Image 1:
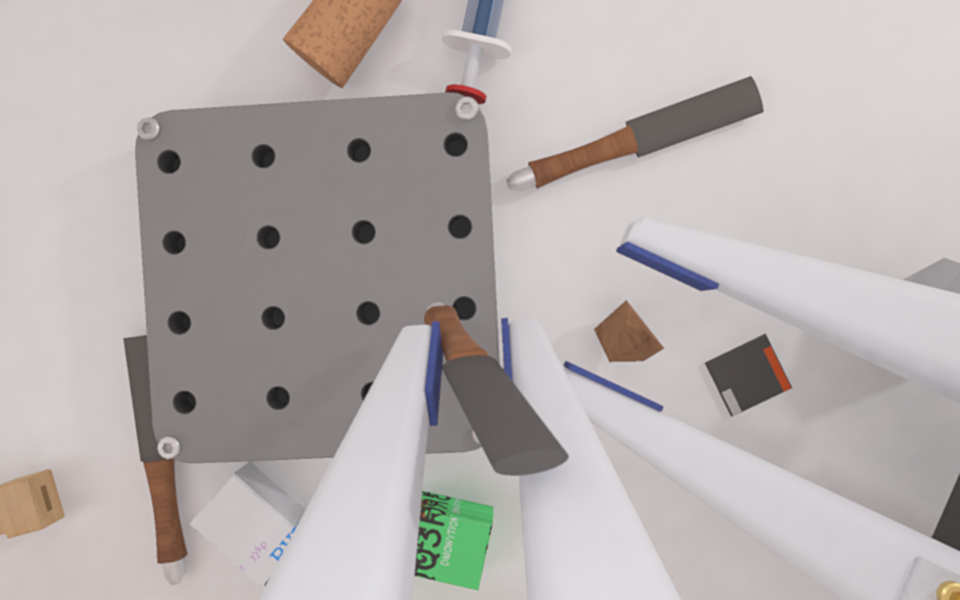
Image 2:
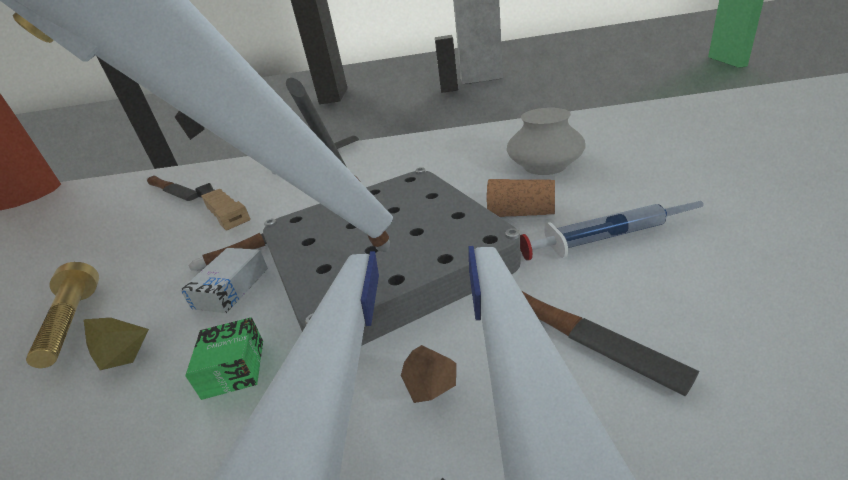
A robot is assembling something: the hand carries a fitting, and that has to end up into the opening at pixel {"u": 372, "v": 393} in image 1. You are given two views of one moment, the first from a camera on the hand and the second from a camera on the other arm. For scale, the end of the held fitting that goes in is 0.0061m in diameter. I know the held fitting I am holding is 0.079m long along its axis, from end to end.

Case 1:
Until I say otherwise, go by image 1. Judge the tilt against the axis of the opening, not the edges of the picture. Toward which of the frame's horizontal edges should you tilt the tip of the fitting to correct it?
Toward the bottom edge

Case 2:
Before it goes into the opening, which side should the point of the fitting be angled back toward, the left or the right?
It should be angled back toward the right.

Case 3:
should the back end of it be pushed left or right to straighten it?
left

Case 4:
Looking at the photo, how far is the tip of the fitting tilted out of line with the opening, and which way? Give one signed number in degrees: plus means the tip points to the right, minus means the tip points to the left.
-16°

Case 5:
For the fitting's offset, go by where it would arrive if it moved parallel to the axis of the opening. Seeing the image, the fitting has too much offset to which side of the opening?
The right

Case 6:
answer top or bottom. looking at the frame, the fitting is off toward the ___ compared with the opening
top

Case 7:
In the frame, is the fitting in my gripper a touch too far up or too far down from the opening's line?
up

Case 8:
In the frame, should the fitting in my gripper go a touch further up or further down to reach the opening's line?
down
